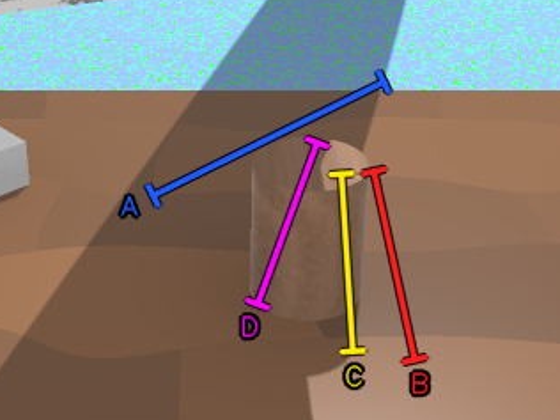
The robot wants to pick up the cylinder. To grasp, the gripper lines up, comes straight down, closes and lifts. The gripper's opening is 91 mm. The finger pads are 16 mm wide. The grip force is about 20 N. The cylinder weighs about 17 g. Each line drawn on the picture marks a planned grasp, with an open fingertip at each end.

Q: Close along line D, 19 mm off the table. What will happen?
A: It's held firmly, and lifts cleanly.
